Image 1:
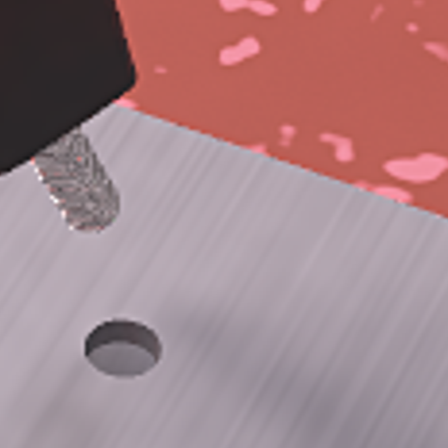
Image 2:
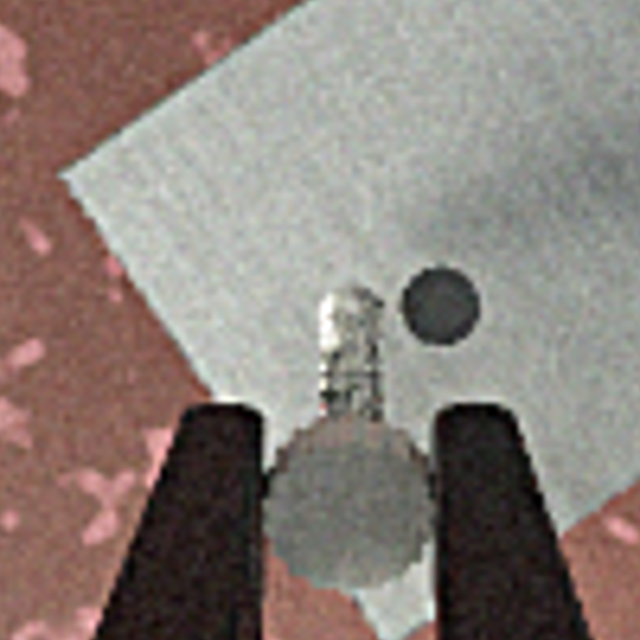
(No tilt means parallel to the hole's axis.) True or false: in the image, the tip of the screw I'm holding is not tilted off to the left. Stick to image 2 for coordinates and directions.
False
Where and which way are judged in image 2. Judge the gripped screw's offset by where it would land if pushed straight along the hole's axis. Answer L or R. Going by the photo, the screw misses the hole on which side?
L
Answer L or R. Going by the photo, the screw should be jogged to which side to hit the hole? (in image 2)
R
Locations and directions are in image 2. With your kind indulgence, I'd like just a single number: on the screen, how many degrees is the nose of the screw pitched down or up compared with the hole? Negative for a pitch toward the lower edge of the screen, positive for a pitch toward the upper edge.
+23°
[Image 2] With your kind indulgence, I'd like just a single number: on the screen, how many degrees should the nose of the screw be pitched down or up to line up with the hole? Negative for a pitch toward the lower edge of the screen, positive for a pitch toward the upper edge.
-23°
